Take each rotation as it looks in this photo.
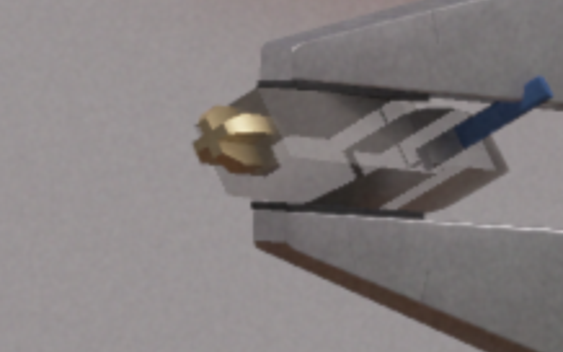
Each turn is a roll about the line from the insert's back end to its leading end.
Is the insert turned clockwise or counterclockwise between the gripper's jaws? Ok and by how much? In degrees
counterclockwise, 31.4°
